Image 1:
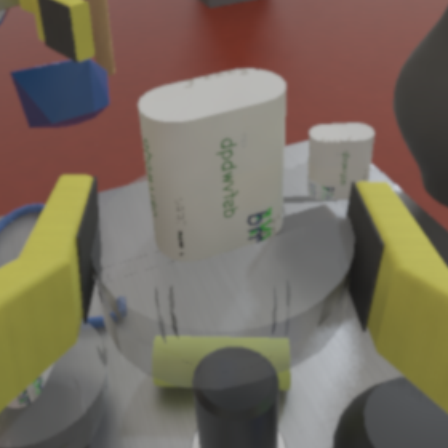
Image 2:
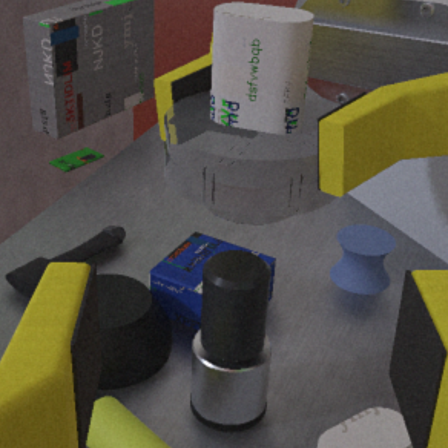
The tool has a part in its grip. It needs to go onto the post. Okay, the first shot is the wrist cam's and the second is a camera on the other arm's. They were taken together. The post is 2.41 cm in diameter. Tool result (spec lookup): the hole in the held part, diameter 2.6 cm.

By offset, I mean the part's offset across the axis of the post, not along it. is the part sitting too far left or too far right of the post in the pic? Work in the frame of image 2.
too far right
